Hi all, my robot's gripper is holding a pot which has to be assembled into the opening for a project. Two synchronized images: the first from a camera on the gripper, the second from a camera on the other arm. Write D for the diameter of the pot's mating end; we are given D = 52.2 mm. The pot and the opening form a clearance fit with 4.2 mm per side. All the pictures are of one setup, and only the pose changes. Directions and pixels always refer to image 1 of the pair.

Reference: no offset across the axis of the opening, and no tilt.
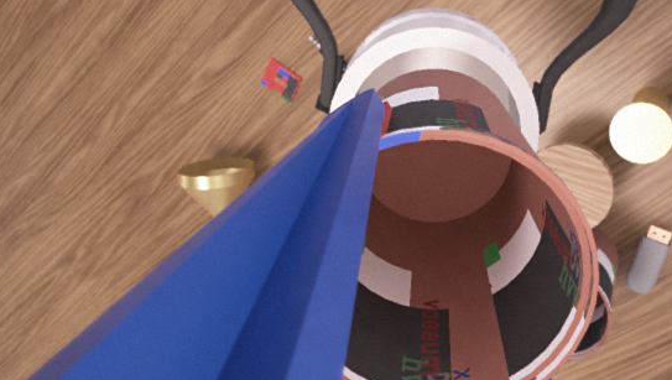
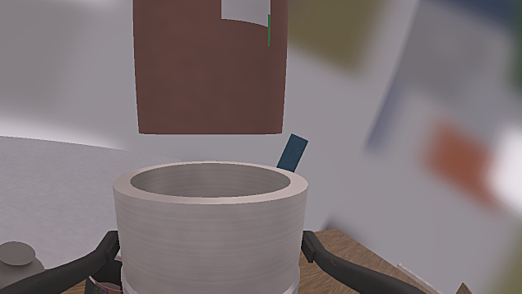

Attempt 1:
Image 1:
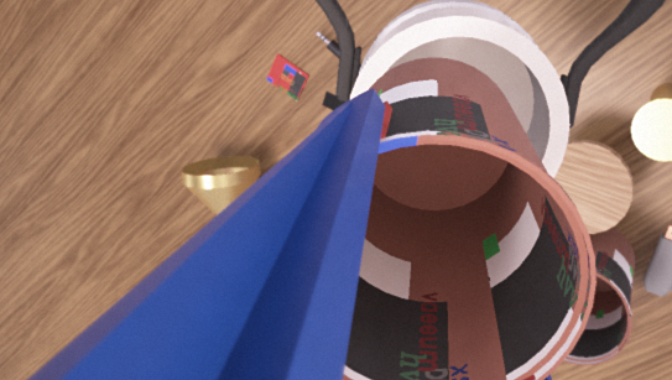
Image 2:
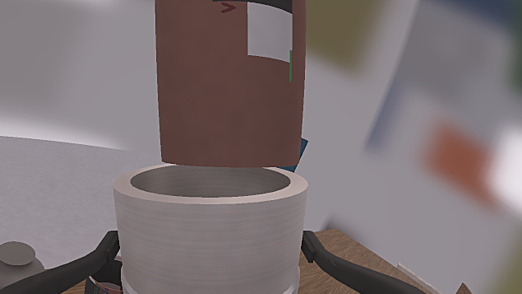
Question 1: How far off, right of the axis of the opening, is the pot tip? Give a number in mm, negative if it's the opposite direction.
-7.9

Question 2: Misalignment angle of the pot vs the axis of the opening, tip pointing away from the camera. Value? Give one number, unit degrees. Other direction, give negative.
-3
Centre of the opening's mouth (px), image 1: (458, 129)
